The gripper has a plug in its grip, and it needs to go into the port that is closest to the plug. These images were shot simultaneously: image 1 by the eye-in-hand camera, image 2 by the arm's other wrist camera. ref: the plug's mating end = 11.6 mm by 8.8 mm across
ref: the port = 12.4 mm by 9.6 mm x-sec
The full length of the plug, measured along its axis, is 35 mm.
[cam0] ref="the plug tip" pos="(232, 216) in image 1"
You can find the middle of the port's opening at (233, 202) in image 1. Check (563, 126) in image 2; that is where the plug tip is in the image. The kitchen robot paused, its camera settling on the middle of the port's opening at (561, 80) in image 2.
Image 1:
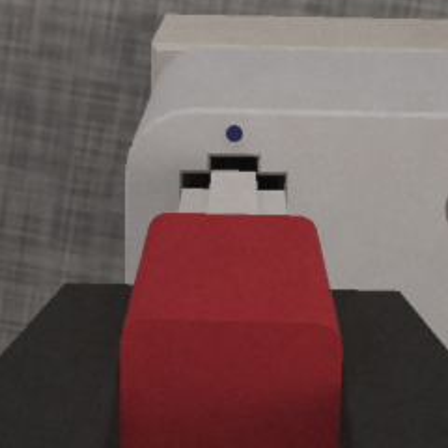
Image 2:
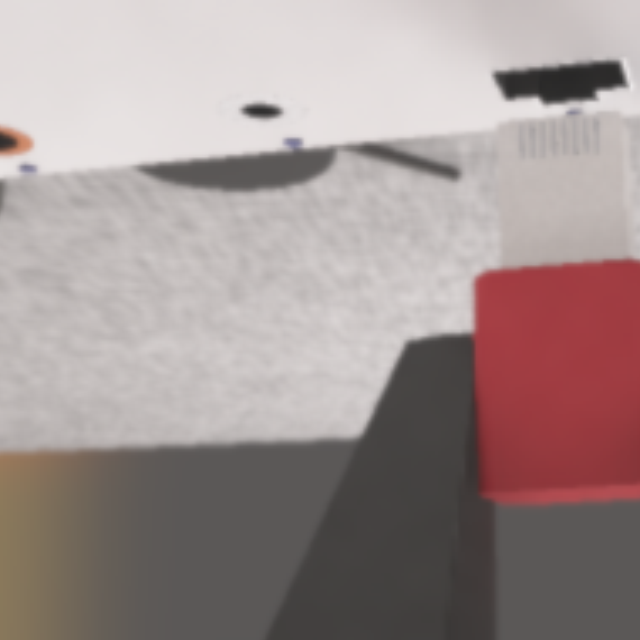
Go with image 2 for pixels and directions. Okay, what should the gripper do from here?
It's lined up and straight, so push it straight in.
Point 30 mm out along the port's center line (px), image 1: (230, 343)
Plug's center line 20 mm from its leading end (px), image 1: (231, 305)
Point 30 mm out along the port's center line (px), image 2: (575, 390)
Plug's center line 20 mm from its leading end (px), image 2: (572, 333)
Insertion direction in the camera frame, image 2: [-0.04, -0.98, 0.21]
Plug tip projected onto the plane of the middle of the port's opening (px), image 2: (561, 81)
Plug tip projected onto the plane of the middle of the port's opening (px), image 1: (233, 200)
